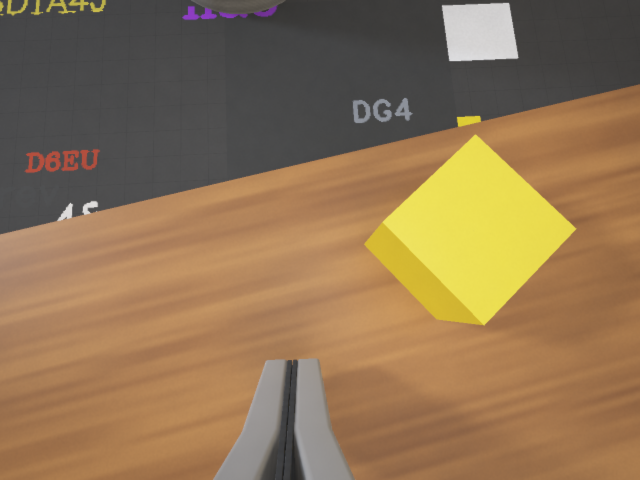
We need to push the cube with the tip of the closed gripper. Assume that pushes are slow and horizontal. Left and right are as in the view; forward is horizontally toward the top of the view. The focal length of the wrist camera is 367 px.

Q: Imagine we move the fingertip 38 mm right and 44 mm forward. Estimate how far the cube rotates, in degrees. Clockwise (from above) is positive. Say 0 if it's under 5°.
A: 28

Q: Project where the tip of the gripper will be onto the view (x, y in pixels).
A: [425, 228]

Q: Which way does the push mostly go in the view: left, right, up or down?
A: up

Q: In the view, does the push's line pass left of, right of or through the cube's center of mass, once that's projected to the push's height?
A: Left of it
